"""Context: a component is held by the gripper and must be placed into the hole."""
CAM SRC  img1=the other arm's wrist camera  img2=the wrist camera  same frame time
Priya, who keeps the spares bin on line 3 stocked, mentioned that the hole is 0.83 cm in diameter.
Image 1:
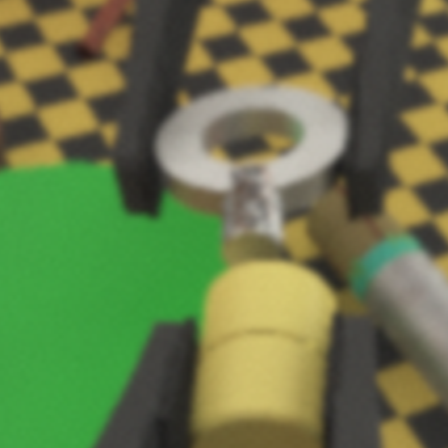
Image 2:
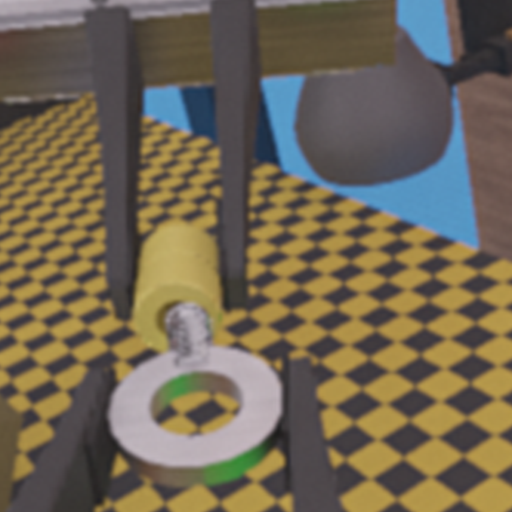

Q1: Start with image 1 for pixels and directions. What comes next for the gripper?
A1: Tilt the component's tail end 3 degrees to the right and 7 degrees toward the viewer, pivoting on its tip. Shift the component 3.0 mm to the right and 2.9 mm away from the viewer. Then slide it straight in.
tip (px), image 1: (252, 253)
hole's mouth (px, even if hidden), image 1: (271, 305)
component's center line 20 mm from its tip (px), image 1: (253, 165)
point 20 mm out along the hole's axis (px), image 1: (280, 198)
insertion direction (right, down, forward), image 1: [0.00, 0.68, -0.73]
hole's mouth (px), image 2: (177, 319)
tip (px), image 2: (188, 320)
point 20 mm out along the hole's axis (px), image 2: (173, 383)
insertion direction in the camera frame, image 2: [-0.06, -0.49, 0.87]
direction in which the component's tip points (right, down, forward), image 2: [-0.14, -0.58, 0.81]
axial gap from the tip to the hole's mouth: 6.0 mm
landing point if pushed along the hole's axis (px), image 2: (188, 303)
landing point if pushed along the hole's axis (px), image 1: (248, 287)
